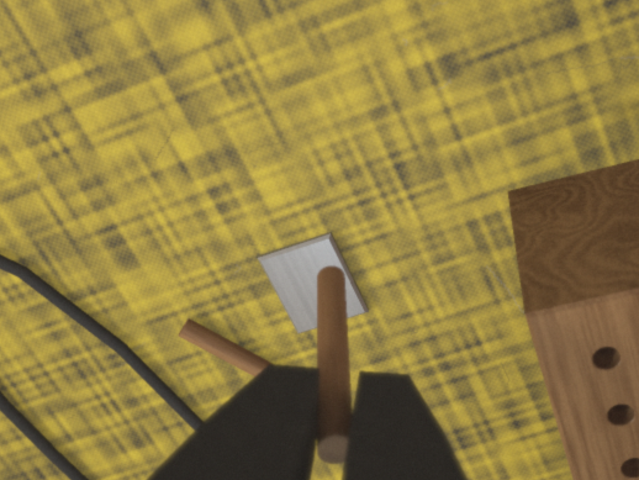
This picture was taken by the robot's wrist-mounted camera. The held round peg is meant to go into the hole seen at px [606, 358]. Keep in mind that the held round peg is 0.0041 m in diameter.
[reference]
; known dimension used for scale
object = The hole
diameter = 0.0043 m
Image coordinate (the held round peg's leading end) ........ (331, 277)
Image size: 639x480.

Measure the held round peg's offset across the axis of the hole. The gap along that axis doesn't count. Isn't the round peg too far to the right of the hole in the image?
No
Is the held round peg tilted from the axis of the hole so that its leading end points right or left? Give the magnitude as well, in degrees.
8° left
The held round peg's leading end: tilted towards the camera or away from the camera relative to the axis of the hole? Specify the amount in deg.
1° towards
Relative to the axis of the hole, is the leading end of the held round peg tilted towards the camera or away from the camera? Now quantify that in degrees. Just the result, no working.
1° towards
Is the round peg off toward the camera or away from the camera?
toward the camera
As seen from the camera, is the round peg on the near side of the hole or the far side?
near
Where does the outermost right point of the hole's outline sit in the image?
(620, 358)
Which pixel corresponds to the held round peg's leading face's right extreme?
(345, 275)
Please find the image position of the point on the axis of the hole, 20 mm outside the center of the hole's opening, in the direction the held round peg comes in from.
(632, 455)
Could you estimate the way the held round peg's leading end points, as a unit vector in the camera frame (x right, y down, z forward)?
[-0.12, -0.40, 0.91]
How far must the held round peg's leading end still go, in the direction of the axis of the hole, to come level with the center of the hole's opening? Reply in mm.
1.9 mm
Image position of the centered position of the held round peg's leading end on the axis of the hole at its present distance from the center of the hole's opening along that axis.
(608, 366)
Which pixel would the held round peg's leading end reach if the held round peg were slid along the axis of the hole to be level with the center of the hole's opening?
(332, 270)
